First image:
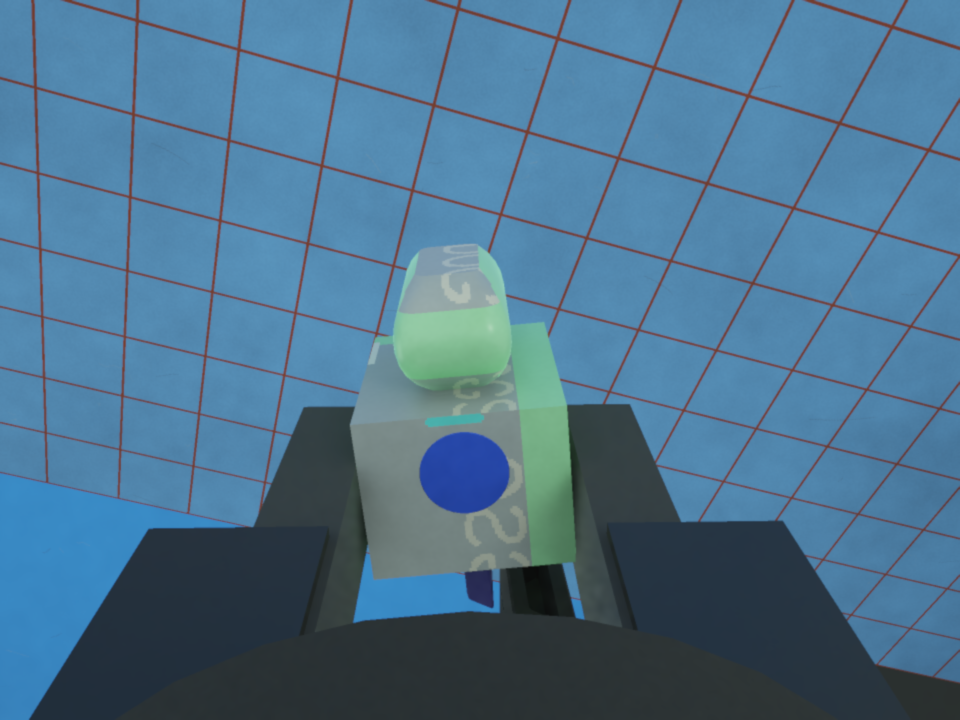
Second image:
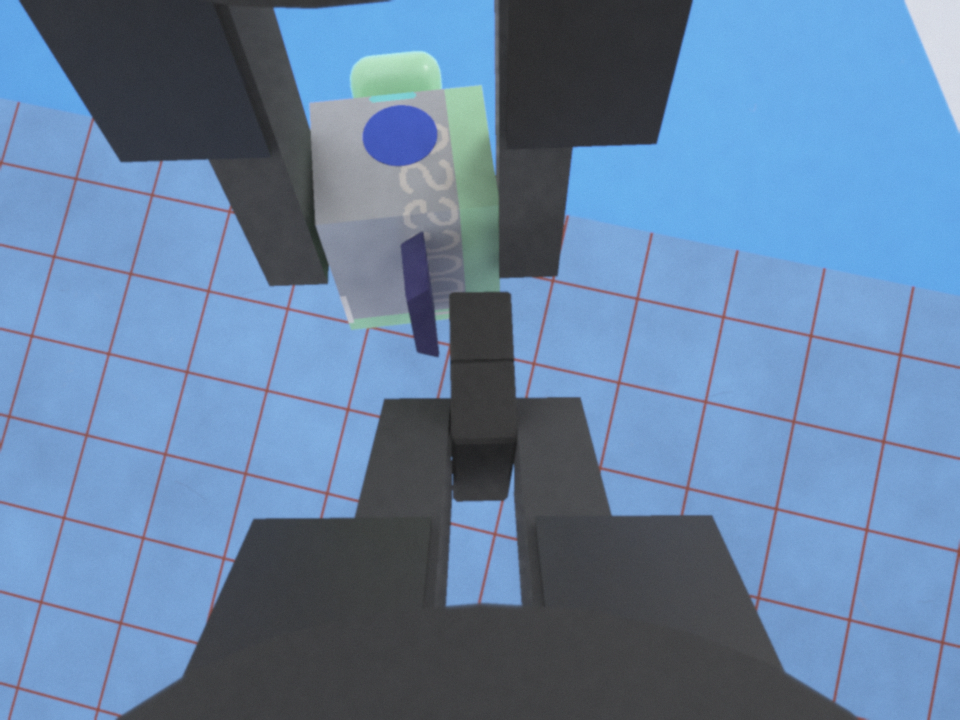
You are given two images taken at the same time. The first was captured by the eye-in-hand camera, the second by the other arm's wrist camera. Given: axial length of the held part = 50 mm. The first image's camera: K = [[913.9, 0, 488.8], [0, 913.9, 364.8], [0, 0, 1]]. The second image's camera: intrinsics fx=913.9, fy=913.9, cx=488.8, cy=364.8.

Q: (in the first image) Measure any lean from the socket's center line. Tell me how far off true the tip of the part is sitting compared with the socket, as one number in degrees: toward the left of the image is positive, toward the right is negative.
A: -5°
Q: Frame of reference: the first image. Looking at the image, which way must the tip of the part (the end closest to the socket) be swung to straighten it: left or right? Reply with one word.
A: left
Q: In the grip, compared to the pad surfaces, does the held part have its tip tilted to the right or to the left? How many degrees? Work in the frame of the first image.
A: 5 deg right
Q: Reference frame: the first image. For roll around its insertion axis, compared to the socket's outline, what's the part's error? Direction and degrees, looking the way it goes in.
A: Clockwise 2°
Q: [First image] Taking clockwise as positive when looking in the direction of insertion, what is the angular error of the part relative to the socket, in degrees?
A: 2°
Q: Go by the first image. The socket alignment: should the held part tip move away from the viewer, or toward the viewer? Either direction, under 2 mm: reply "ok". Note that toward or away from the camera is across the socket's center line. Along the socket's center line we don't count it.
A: ok
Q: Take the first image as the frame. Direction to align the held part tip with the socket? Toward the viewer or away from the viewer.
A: away
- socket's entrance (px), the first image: [535, 571]
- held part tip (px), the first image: [479, 563]
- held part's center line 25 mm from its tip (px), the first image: [464, 421]
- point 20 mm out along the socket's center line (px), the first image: [538, 460]
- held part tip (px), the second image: [423, 327]
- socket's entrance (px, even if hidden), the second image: [478, 336]
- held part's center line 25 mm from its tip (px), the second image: [410, 202]
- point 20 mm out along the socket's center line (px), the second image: [475, 232]
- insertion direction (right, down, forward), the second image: [0.03, 0.92, -0.40]
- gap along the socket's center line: 1.8 mm
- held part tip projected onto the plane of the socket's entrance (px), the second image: [423, 337]
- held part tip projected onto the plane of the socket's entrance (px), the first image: [479, 572]
